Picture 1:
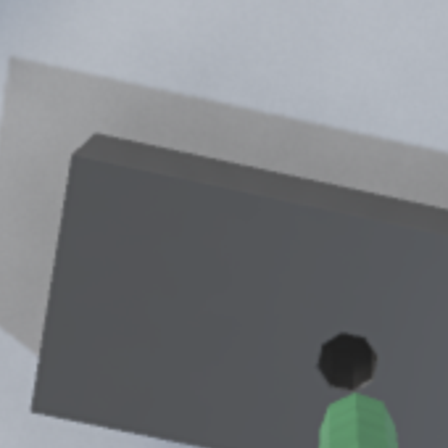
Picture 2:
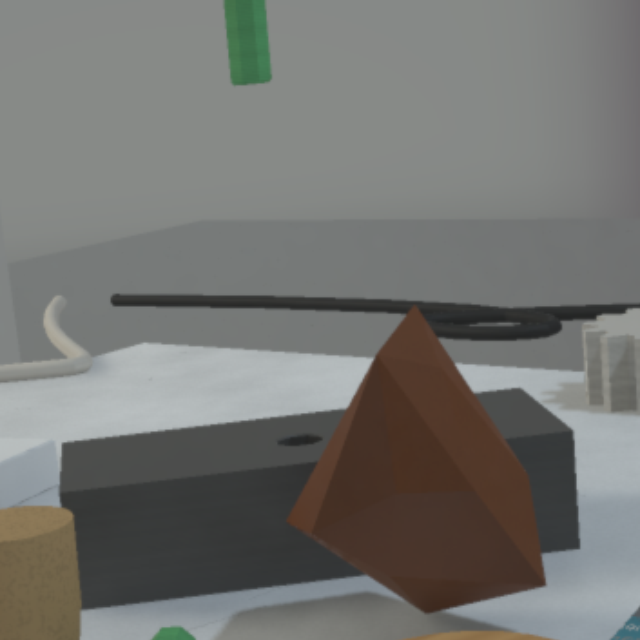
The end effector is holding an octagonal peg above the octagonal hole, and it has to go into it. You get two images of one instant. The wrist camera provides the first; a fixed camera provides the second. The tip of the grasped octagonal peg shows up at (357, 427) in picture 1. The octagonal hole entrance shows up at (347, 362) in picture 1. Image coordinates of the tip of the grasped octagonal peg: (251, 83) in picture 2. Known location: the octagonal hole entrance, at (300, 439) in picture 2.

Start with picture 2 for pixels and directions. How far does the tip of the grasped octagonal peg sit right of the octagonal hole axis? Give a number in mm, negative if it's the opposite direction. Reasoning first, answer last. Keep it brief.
Leading end at (251, 83), octagonal hole at (300, 439)
Gap along the axis ≈ 77.3 mm
Pushed straight in, it lands at (285, 426)
Its miss has a component of 13.1 px left
Scale that way ≈ 4.43 px/mm
Offset = 13.1 / 4.43 = 3.0 mm
So: -3.0

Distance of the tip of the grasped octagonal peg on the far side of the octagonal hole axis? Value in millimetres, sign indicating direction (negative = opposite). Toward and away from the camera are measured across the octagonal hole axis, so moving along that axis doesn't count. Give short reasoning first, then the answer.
Picture 2: leading end at (251, 83), octagonal hole at (300, 439)
Picture 1: leading end at (357, 427), octagonal hole at (347, 362)
Let g be the gap along the axis, d the offset away from picture 2's camera, and s the offset to the right in picture 2
s ≈ -3.0 mm
In picture 2 it looks 78.5 mm out along the axis: 0.97 g + 0.23 d = 78.5
In picture 1 it looks 8.2 mm out along the axis: 0.28 g - 0.92 d + 0.28 s = 8.2
Solving: g = 77.7 mm, d = 13.8 mm
So: 13.8
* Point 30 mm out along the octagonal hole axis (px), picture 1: (346, 416)
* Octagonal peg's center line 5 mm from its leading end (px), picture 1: (358, 440)
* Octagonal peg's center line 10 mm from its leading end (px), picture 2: (247, 36)
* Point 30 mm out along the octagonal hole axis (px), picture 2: (287, 306)
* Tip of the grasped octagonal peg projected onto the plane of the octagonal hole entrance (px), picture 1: (355, 283)

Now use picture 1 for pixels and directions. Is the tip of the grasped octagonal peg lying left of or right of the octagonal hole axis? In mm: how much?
Right, 1.5 mm

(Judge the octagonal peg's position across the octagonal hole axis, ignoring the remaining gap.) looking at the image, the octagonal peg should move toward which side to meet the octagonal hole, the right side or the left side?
the left side
